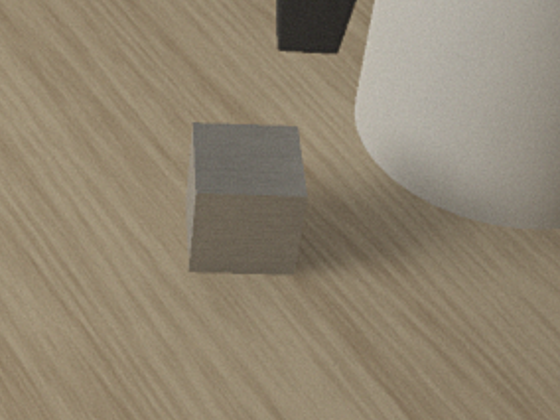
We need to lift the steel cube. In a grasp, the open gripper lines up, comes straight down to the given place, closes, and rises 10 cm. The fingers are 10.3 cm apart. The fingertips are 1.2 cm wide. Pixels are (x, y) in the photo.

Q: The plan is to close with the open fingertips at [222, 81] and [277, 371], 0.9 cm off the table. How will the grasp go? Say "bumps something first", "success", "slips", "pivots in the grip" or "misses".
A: success
